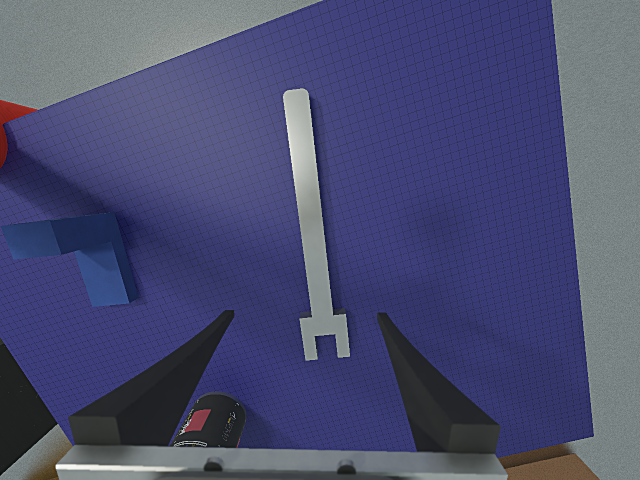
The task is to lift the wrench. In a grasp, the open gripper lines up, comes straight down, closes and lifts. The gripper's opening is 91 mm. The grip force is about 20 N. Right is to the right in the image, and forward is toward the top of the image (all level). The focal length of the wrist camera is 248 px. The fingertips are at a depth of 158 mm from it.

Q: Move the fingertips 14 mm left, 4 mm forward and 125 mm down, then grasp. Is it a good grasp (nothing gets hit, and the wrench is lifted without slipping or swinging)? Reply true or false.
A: true

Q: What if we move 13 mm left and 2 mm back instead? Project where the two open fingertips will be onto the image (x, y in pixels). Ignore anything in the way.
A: (213, 315) and (355, 317)

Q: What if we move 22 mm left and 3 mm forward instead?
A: (198, 308) and (341, 310)

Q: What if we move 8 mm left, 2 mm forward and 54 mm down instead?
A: (247, 279) and (354, 280)

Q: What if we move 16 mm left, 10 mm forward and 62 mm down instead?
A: (239, 266) and (344, 268)

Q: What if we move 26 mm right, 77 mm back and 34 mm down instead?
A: (285, 376) and (394, 378)

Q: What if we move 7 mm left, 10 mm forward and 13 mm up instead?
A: (212, 308) and (369, 310)

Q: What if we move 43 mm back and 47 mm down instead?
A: (257, 330) and (362, 332)

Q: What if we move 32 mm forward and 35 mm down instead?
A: (247, 250) and (369, 252)
